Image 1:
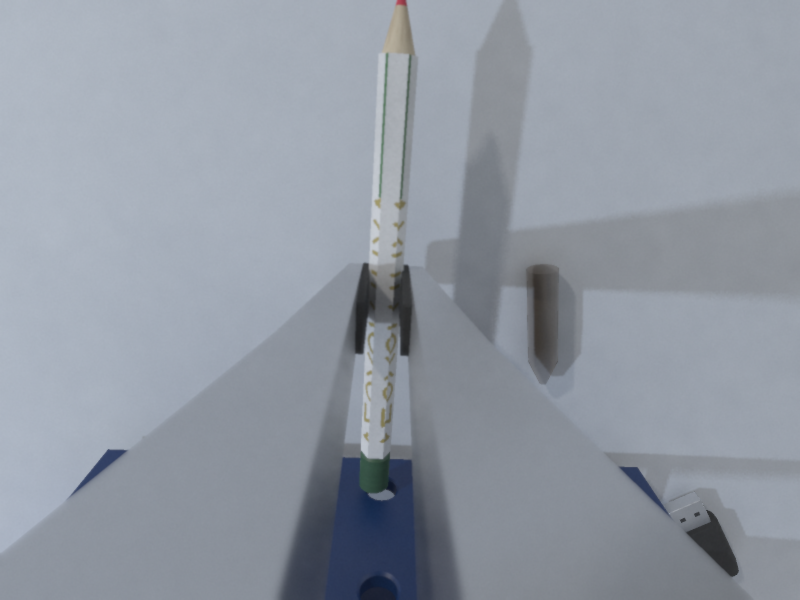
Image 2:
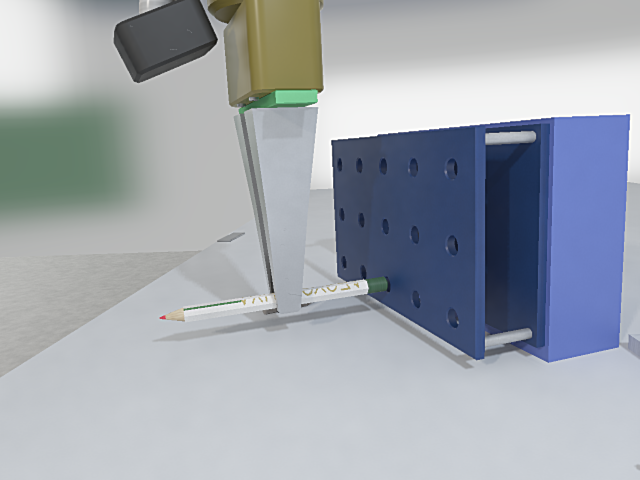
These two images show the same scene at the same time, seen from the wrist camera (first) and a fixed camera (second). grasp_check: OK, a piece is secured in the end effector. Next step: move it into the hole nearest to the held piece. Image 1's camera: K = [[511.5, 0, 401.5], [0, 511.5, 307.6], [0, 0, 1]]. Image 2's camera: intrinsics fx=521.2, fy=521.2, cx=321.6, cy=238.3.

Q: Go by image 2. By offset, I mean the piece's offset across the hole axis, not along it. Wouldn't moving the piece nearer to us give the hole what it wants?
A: No
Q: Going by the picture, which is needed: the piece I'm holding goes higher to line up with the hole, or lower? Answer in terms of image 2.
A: lower
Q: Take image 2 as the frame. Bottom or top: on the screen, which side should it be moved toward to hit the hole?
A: bottom
